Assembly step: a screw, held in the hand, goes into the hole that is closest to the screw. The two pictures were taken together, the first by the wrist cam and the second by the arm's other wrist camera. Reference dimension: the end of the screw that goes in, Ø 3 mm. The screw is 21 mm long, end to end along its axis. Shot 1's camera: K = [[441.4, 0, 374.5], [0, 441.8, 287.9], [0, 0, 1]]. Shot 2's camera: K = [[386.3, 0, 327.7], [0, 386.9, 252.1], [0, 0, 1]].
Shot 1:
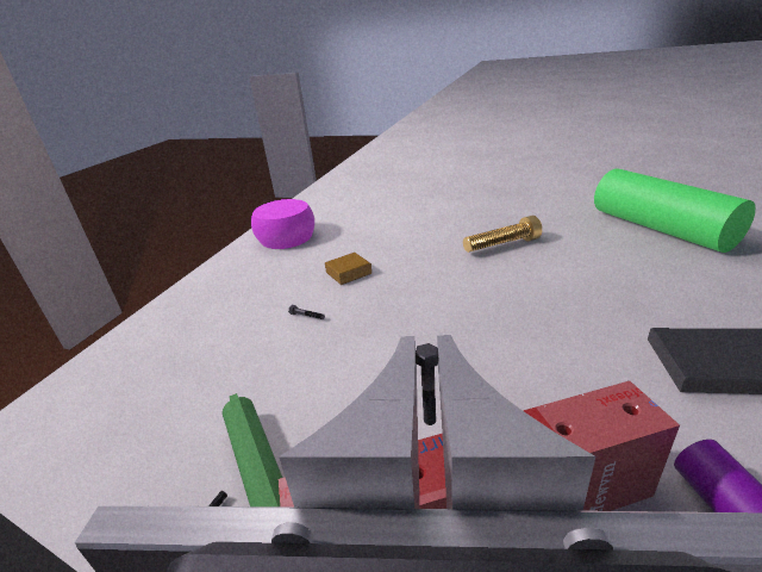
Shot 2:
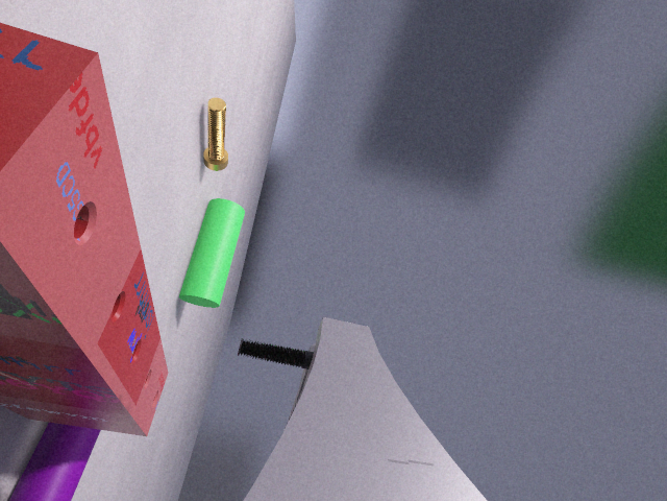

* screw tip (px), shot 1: (429, 420)
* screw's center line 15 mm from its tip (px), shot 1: (427, 371)
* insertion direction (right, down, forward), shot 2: [-0.96, -0.24, -0.17]
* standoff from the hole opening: 18.5 mm
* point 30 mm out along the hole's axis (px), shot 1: (411, 383)
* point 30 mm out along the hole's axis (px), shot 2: (314, 345)
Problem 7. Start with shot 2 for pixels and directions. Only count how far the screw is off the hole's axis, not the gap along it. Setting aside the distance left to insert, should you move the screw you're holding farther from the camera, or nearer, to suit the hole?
Nearer
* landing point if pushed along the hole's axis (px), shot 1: (432, 472)
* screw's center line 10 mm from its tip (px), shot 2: (299, 358)
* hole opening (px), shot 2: (118, 306)
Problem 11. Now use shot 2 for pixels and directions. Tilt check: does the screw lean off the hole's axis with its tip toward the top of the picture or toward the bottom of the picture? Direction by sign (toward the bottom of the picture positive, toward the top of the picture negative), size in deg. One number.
0
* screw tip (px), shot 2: (239, 346)
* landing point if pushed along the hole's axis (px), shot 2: (119, 323)
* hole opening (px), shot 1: (417, 471)
